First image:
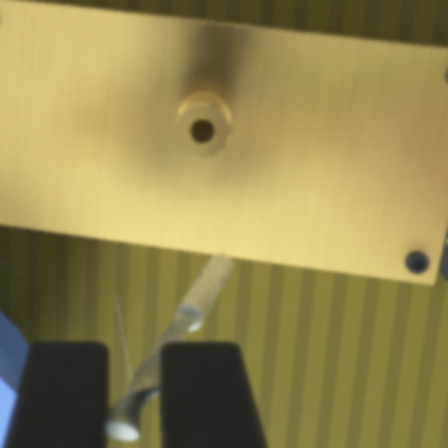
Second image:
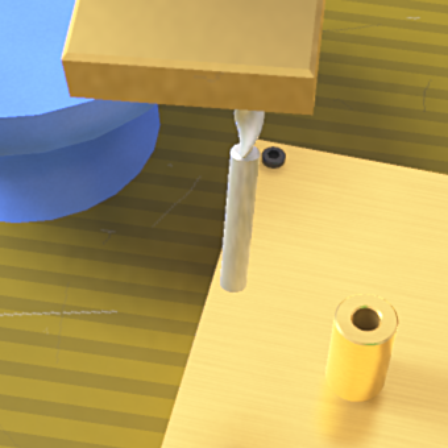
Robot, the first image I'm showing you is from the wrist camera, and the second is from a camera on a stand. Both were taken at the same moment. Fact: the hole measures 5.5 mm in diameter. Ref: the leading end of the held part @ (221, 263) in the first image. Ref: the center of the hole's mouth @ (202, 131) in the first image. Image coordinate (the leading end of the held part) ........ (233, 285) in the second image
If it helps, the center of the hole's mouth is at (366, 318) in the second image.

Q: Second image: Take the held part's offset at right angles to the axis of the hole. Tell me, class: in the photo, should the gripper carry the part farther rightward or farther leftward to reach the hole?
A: It should carry it farther rightward.
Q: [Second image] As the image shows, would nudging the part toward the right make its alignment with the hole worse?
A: No
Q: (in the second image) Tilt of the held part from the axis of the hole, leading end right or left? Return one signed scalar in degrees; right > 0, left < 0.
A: -1
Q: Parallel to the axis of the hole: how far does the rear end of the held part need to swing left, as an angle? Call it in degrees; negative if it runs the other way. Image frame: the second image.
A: 1
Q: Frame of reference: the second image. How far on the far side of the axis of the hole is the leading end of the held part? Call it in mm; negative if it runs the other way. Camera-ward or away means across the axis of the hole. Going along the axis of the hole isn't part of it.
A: -4.8
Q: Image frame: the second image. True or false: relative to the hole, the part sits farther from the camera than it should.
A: False
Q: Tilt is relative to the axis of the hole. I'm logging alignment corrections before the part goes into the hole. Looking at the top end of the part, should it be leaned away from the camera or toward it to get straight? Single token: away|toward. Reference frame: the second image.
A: toward
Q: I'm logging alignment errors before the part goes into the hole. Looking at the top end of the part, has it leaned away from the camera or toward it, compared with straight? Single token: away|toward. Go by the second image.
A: away
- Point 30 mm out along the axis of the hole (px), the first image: (200, 160)
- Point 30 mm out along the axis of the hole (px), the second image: (386, 217)
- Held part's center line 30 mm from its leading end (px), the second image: (245, 151)
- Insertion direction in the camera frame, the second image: [-0.04, 0.58, 0.82]
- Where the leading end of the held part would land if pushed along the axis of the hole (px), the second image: (231, 323)
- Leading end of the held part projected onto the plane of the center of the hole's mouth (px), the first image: (220, 245)
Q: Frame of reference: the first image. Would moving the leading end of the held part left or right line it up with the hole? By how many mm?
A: Left, 4.7 mm
